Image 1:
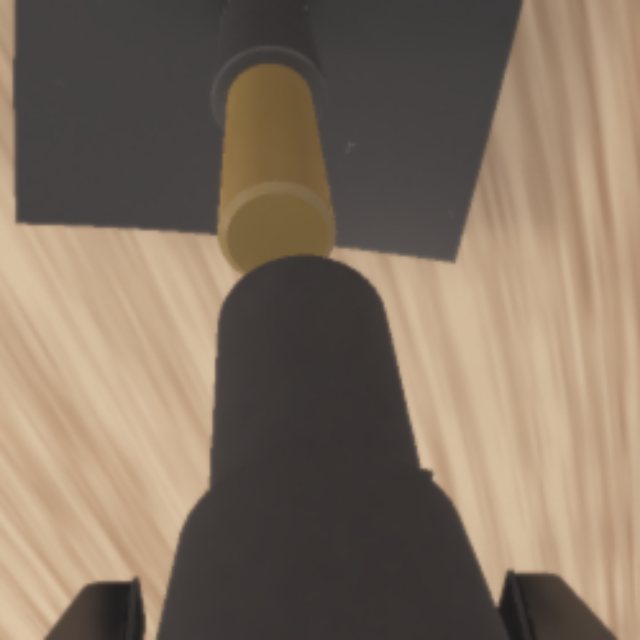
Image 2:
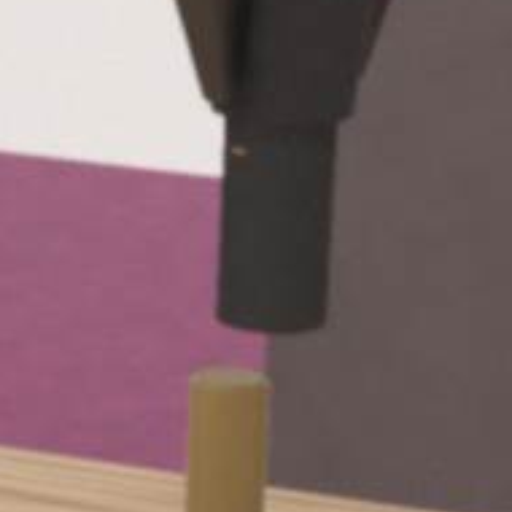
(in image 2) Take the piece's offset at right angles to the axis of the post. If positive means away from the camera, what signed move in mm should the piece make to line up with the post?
+2 mm
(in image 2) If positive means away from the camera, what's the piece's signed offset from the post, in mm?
-2 mm
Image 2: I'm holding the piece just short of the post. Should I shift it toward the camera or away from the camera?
I should shift it away from the camera.
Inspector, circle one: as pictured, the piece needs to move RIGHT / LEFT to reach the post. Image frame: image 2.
Left
